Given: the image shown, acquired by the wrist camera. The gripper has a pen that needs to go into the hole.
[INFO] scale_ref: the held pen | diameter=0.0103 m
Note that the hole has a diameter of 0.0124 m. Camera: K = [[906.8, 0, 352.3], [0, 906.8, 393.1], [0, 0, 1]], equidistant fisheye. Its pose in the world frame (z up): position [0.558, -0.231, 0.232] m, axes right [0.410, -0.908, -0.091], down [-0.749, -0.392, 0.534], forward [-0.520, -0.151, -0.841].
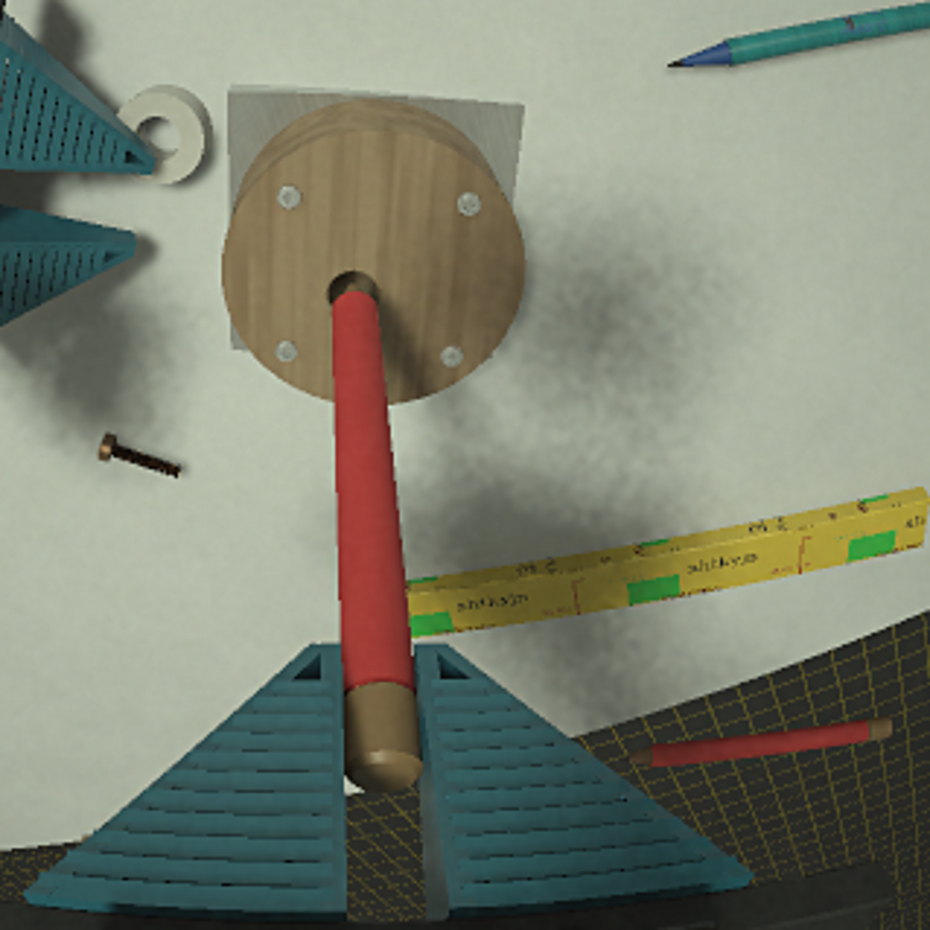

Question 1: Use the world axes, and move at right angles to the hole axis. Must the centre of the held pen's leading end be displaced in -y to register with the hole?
Yes

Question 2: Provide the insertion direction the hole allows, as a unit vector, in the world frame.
[-0.04, 0.10, -0.99]

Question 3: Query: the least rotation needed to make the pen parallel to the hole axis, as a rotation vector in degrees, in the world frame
[-2, 3, 0]

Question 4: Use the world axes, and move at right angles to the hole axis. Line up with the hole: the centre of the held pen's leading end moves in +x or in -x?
-x

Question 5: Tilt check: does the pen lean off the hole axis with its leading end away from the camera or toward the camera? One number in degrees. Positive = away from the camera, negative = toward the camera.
-4

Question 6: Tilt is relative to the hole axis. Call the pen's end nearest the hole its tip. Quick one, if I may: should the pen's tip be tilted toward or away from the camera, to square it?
Away

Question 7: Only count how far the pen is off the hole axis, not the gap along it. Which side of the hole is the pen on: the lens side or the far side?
the lens side

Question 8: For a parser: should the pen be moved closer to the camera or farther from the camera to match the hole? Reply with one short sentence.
It should be moved farther from the camera.

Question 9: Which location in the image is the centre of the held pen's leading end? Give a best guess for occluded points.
[352, 283]

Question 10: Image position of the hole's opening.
[353, 295]

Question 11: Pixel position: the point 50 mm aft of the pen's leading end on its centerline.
[361, 413]

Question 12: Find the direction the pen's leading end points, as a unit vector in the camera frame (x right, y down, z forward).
[-0.03, -0.59, 0.81]

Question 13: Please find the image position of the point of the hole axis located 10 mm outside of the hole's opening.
[353, 314]

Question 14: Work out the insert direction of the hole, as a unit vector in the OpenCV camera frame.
[-0.02, -0.54, 0.84]

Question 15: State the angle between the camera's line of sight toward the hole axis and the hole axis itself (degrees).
27 deg

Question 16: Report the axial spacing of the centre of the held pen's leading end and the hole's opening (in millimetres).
7.7 mm

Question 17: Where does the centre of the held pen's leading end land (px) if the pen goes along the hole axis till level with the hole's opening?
[352, 269]

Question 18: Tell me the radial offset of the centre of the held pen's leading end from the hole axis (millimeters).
7.0 mm
